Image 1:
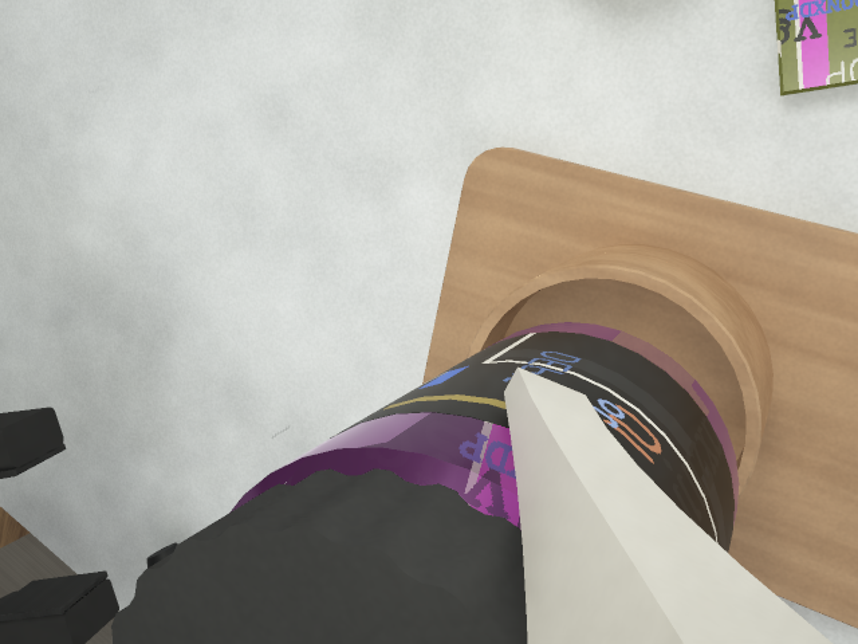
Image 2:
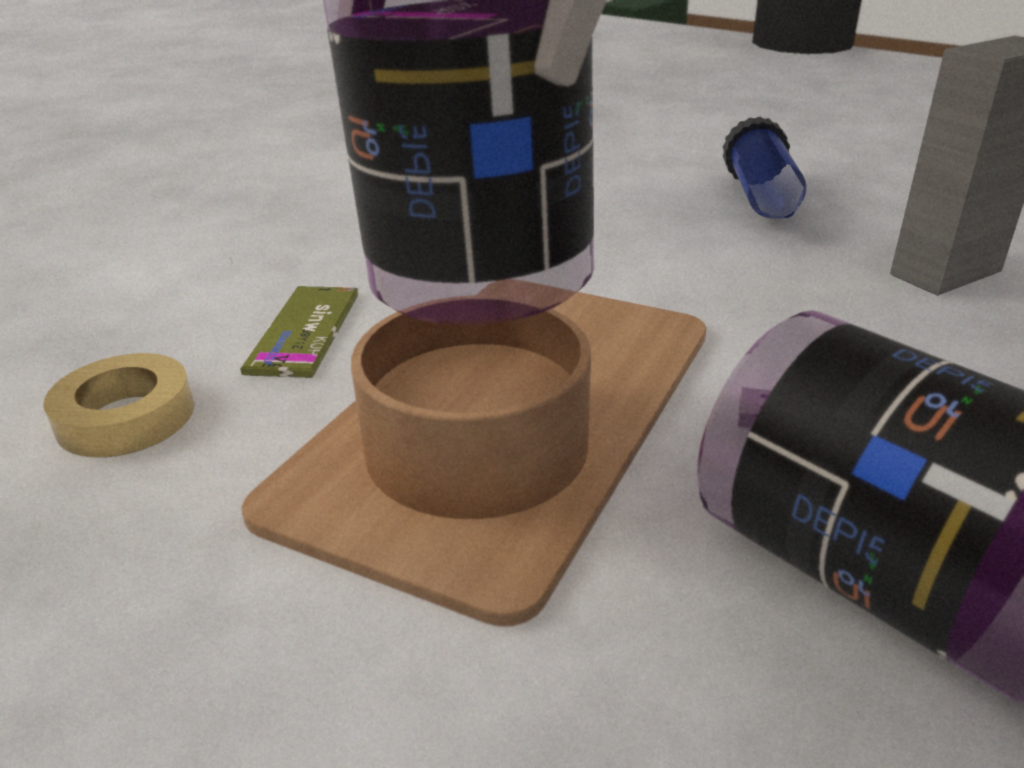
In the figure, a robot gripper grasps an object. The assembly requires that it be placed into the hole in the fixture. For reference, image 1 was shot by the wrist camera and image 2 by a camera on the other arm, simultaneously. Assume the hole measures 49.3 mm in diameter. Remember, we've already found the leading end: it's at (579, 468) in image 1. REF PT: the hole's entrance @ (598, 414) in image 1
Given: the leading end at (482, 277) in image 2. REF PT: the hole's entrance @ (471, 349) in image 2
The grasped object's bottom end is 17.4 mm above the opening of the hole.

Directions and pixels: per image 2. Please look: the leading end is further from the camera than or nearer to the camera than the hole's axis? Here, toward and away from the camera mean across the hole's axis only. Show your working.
Image 2: leading end at (482, 277), hole at (471, 349)
Image 1: leading end at (579, 468), hole at (598, 414)
Let g be the gap along the axis, d the offset away from image 2's camera, and s the offset to the right in image 2
s ≈ 3.2 mm
In image 2 it looks 15.3 mm out along the axis: 0.86 g + 0.51 d - 0.01 s = 15.3
In image 1 it looks 8.5 mm out along the axis: 0.41 g - 0.71 d + 0.57 s = 8.5
Solving: g = 17.4 mm, d = 0.7 mm
Answer: further

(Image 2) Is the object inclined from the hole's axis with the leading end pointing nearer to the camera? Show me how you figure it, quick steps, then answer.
If it were straight, the object would be seen about 64° from end-on
It's seen about 66° from end-on
Its rear end leans 66 - 64 = 2° further from the camera, so its leading end points nearer to the camera
Answer: yes

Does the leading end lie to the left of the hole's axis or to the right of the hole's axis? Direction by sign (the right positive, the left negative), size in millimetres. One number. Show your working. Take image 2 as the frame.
Leading end at (482, 277), hole at (471, 349)
Gap along the axis ≈ 17.4 mm
Pushed straight in, it lands at (485, 347)
Its miss has a component of 14.4 px to the right
Scale that way ≈ 4.44 px/mm
Offset = 14.4 / 4.44 = 3.2 mm
Answer: 3.2

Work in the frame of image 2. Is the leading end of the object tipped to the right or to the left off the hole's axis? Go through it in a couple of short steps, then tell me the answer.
Leading end at (482, 277)
50 mm back along its center line: (461, 28)
If it were straight, that would be at (470, 29)
The difference has a component of 9.4 px to the left
At about 5.47 px/mm, that's 9.4 / 5.47 = 1.7 mm
Its rear end leans asin(1.7 / 50) = 2° that way, so its leading end points to the right
Answer: right
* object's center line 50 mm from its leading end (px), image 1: (459, 627)
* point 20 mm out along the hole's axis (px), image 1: (566, 455)
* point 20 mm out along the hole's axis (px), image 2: (466, 268)
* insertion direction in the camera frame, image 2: [0.02, 0.84, 0.55]
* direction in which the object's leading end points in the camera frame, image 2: [0.05, 0.85, 0.52]
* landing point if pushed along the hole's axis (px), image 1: (607, 431)

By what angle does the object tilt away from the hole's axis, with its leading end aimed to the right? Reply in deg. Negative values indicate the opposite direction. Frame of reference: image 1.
-1

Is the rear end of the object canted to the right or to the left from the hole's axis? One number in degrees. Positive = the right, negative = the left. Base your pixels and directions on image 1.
1
